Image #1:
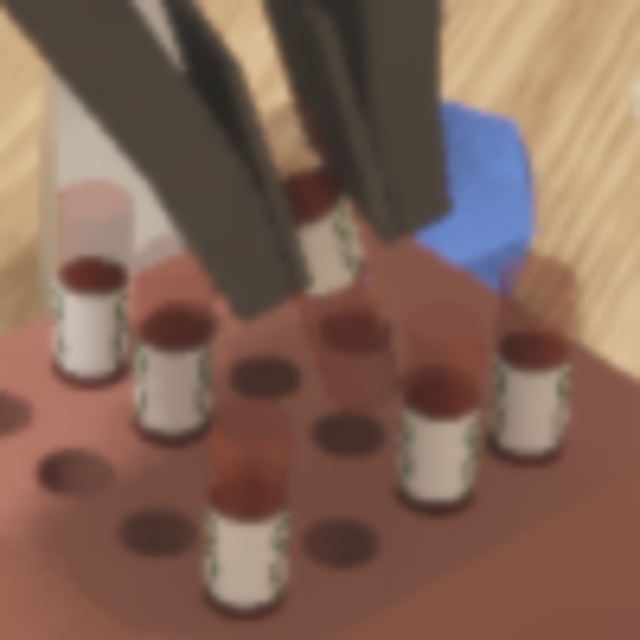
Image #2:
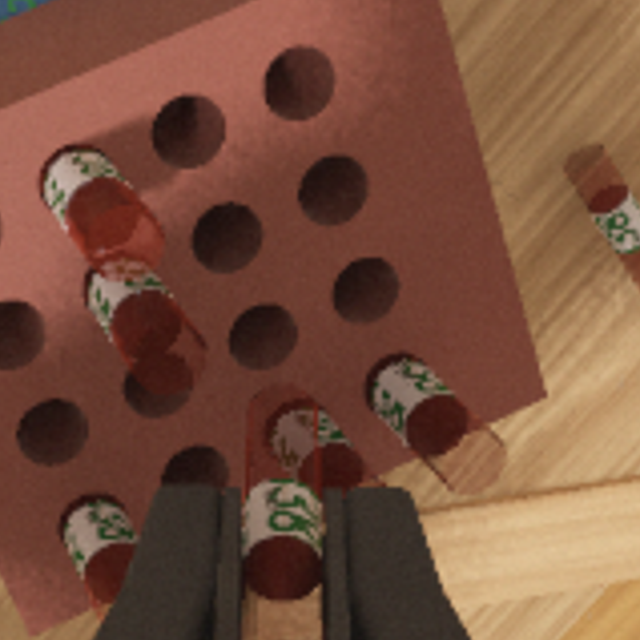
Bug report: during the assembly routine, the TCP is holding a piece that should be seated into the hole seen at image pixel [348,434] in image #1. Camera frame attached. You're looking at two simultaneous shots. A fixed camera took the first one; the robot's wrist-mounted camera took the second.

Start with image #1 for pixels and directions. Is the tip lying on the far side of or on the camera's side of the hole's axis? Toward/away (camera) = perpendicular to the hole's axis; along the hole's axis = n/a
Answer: camera's side
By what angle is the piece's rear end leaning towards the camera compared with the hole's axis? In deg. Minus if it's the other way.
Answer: 14
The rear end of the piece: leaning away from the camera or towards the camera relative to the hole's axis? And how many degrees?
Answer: 14 deg towards
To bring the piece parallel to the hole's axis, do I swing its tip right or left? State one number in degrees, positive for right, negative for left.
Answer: -14
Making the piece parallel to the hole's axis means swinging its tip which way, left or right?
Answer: left
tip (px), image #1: (365, 388)
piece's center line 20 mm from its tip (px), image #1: (327, 272)
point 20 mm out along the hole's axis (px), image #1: (356, 291)
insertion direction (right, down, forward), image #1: [-0.05, 0.88, 0.47]
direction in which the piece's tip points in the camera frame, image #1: [0.20, 0.73, 0.66]
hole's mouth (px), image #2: (263, 337)
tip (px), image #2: (282, 410)
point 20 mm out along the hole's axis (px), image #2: (317, 400)
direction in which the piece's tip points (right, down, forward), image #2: [0.06, -0.50, 0.87]
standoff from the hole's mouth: 10.4 mm
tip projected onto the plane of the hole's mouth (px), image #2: (256, 378)
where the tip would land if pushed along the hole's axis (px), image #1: (361, 462)
